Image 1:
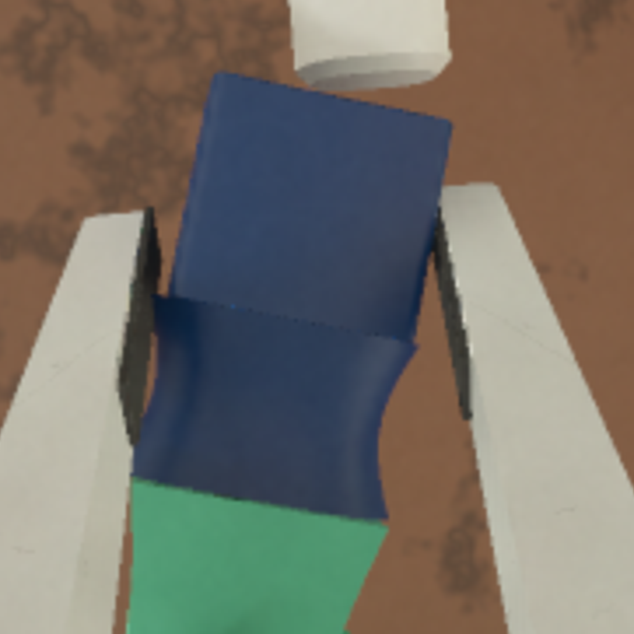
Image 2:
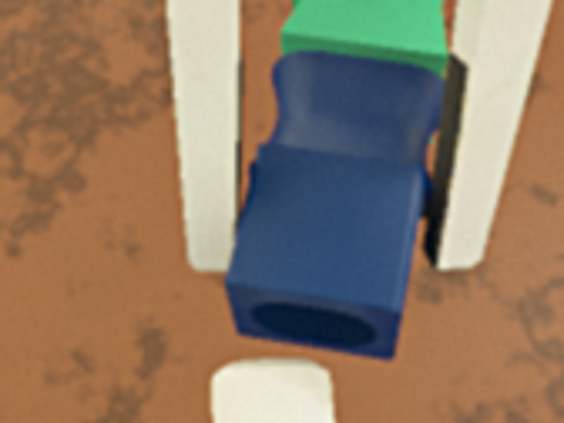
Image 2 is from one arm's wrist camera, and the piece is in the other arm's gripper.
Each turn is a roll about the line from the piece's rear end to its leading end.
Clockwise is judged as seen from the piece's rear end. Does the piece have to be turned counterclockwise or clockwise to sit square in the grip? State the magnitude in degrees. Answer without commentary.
Counterclockwise, 9°
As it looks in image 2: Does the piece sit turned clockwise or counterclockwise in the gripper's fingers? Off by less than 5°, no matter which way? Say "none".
Counterclockwise
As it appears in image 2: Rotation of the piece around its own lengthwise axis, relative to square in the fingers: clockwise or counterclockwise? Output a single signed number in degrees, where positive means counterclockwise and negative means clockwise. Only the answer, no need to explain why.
+9
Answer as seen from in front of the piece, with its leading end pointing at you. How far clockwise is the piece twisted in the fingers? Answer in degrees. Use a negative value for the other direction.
-9
